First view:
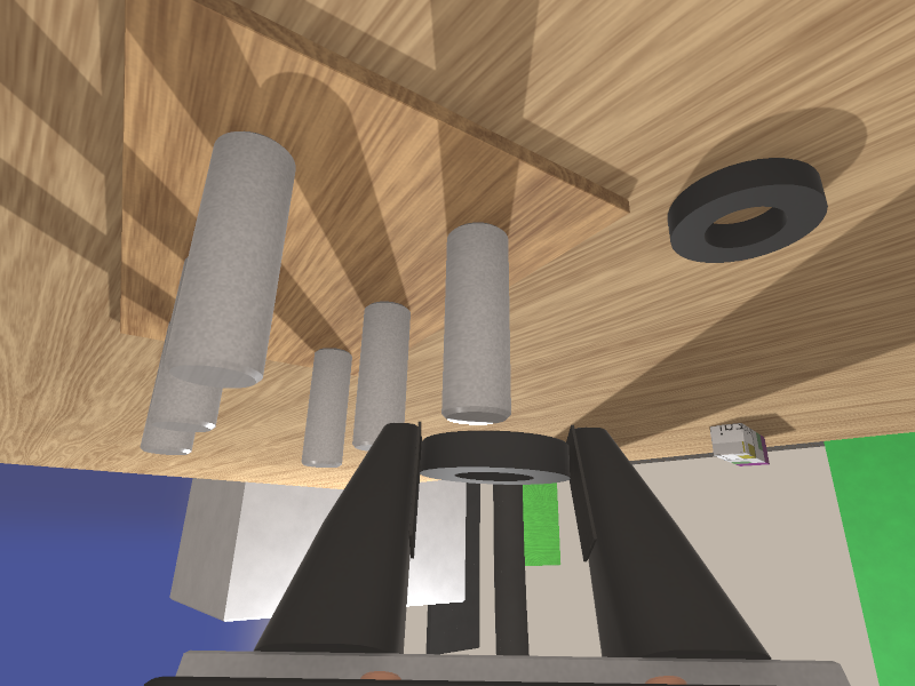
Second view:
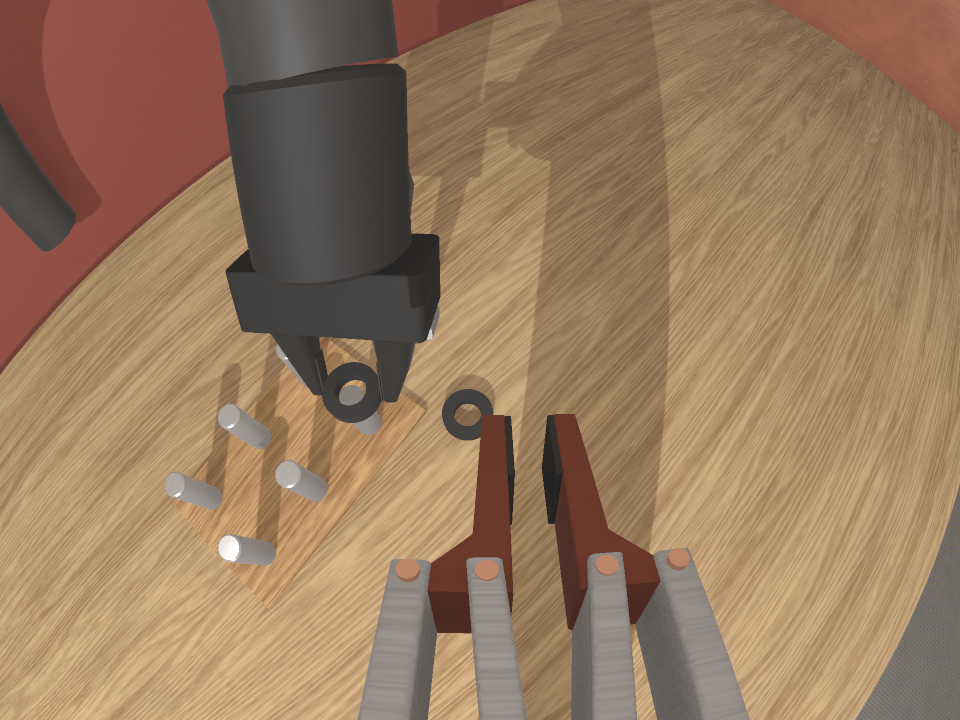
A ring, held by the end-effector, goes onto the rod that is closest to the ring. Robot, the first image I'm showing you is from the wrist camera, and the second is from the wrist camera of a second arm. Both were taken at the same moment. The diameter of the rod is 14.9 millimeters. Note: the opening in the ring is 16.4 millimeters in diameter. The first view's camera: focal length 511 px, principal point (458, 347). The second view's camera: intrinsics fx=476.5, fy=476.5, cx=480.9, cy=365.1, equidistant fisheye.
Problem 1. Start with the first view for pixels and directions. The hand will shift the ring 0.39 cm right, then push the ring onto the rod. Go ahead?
No. That move goes the wrong way. Shift the ring 0.39 cm left. Then slide it straight on.
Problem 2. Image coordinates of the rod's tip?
(476, 418)
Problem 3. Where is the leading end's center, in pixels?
(494, 444)
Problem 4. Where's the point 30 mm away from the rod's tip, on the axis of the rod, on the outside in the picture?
(475, 571)
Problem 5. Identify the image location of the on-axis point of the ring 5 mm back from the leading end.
(494, 468)
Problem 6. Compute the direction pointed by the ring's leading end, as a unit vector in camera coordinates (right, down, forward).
[0.04, -0.94, 0.35]
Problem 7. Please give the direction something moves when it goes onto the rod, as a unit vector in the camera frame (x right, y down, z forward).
[0.02, -0.94, 0.34]
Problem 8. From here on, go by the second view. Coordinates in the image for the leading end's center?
(354, 394)
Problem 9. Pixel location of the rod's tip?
(349, 397)
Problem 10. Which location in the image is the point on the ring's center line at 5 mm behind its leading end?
(351, 391)
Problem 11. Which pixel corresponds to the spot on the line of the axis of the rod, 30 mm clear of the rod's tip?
(332, 374)
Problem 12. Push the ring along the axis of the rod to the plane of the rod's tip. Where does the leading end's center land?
(356, 398)
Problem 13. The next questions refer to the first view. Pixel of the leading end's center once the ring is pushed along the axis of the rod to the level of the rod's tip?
(494, 419)
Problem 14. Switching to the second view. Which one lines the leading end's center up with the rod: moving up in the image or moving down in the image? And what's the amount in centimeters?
0.05 cm up
